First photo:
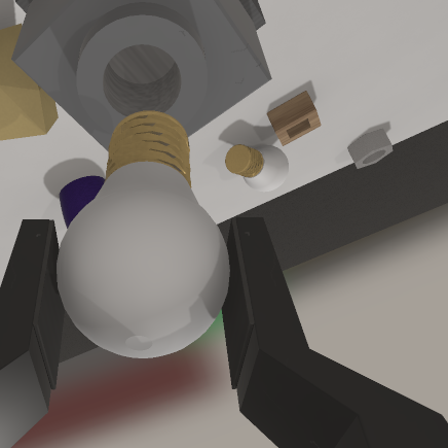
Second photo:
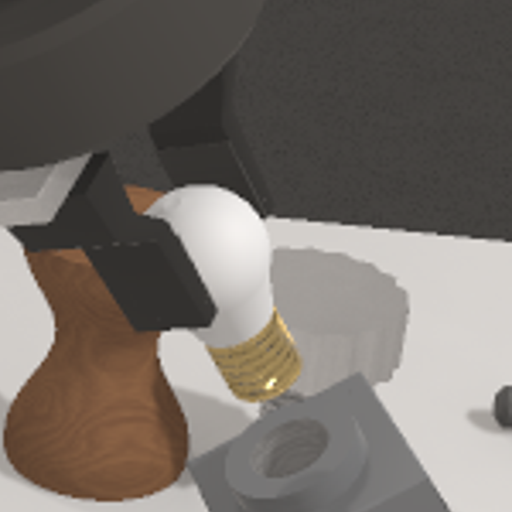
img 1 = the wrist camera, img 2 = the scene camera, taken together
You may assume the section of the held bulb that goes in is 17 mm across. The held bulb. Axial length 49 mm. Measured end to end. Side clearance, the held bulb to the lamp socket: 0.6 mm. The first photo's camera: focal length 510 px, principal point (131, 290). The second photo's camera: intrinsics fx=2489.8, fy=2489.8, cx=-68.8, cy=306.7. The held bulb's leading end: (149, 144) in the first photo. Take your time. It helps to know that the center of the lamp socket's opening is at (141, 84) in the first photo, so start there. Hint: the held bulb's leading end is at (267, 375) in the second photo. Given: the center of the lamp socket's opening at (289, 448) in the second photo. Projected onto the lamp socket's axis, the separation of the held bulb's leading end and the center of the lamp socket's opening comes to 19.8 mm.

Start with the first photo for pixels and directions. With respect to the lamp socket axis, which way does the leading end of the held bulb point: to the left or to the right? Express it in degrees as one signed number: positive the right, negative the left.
+2.6

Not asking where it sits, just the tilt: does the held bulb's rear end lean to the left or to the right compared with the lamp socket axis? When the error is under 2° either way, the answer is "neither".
Left

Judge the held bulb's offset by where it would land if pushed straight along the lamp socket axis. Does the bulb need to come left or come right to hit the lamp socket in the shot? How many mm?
Left, 1 mm

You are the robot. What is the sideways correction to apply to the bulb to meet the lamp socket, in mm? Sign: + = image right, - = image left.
-1 mm

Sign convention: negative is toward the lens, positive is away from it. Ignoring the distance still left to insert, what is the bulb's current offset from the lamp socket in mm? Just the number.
3

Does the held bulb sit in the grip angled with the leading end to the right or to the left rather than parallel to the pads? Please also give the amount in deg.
2.6° right
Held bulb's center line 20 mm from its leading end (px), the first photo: (146, 209)
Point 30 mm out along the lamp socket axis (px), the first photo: (142, 163)
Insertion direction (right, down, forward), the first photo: [0.01, -0.77, 0.64]
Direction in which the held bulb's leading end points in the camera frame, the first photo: [0.06, -0.78, 0.63]
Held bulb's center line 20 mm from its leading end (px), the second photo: (229, 308)
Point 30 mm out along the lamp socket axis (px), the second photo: (235, 345)
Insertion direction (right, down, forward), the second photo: [0.45, 0.74, 0.50]
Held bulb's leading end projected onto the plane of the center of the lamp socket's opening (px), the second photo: (302, 442)
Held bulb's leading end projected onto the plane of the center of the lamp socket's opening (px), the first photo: (148, 94)

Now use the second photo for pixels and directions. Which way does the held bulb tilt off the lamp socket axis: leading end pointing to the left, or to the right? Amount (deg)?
1.0° right

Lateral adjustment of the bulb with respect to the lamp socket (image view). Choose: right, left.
Left

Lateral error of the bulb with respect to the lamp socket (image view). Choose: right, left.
Right
